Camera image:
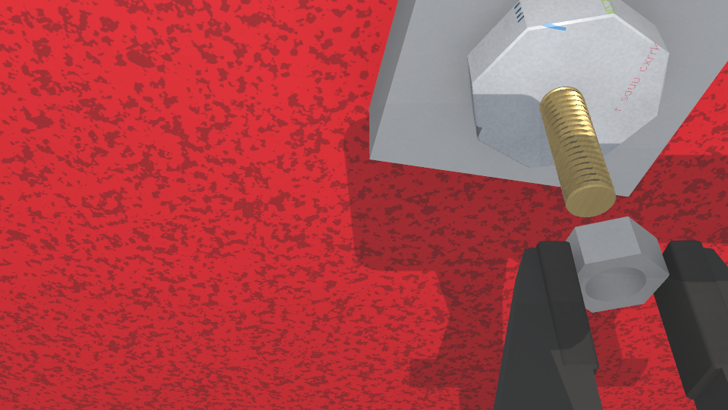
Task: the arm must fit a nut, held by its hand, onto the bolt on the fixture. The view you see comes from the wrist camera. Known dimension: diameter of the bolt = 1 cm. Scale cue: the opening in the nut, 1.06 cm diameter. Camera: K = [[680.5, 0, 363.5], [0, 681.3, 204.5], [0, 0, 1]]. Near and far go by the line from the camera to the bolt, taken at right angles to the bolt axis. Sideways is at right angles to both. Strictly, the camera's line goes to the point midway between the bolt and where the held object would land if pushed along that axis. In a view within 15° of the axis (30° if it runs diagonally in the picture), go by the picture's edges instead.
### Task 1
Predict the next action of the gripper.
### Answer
It's lined up and straight, so slide it straight on.
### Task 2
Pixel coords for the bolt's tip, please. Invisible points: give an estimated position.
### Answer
(591, 202)
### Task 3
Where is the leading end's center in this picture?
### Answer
(604, 247)
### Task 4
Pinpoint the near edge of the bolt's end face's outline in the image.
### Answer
(586, 187)
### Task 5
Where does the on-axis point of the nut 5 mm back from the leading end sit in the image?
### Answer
(610, 268)
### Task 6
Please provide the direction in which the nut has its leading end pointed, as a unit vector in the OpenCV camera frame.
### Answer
[0.00, -0.75, 0.67]
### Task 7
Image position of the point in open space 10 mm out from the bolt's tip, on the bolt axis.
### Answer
(603, 242)
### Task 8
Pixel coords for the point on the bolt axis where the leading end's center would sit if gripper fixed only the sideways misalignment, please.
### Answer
(604, 246)
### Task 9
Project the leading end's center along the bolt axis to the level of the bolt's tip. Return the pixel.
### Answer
(590, 202)
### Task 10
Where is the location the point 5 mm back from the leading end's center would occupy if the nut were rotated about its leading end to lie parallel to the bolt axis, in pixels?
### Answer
(610, 268)
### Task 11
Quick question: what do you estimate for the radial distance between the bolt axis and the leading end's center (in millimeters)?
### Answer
0.1 mm
